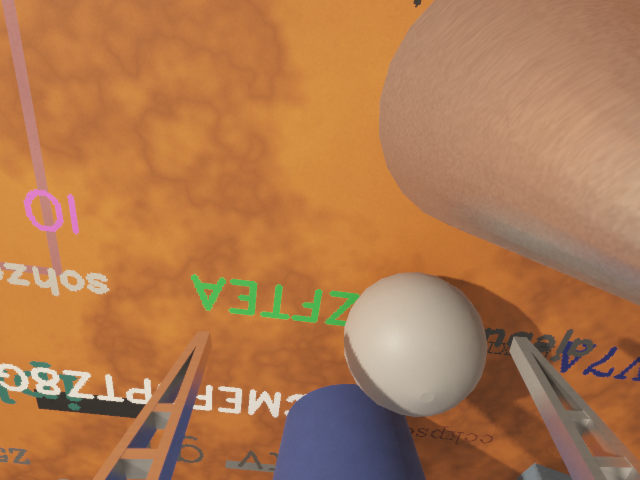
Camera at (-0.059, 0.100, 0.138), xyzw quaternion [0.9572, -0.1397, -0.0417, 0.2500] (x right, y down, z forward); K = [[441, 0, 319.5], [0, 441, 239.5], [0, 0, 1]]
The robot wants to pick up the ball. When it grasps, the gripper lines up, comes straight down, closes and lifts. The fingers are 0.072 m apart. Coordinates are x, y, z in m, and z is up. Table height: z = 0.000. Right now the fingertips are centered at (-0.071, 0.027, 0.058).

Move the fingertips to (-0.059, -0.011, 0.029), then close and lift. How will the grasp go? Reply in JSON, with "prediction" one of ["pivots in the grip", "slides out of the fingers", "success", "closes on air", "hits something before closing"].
{"prediction": "success"}

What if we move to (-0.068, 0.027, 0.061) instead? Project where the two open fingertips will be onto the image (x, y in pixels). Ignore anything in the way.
(223, 344) and (532, 349)

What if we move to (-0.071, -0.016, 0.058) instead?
(272, 449) and (524, 453)

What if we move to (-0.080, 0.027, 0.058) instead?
(177, 345) and (472, 350)

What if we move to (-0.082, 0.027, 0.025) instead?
(204, 273) and (437, 276)

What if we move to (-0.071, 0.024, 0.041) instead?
(229, 303) and (489, 307)

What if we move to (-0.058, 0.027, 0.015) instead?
(281, 237) and (506, 241)

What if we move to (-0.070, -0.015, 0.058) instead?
(274, 445) and (528, 450)
